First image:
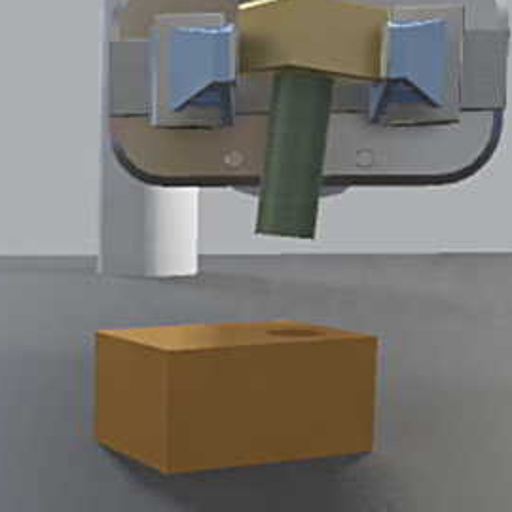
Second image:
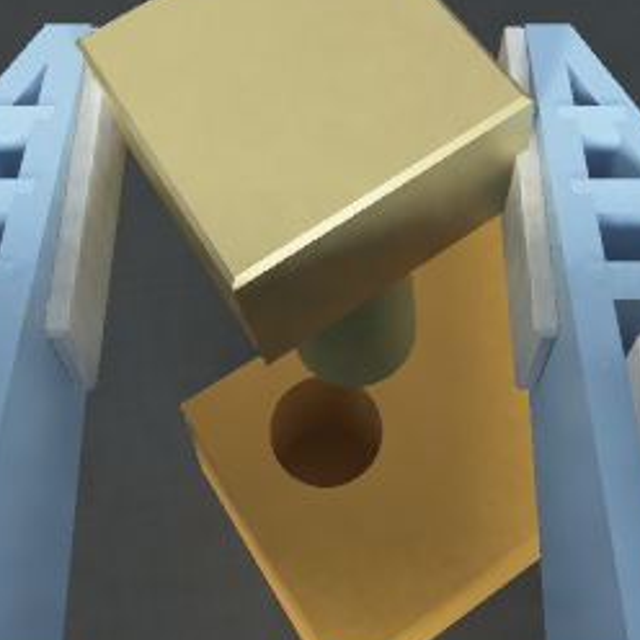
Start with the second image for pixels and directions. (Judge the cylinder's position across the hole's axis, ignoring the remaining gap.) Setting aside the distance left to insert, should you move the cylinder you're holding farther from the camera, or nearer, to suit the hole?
Nearer
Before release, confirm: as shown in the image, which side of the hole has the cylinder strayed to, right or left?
Right
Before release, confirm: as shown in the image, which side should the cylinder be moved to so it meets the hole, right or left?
Left
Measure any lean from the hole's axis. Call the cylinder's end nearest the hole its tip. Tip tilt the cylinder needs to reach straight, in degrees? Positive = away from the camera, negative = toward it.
-3°
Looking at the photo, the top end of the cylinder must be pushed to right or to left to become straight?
right
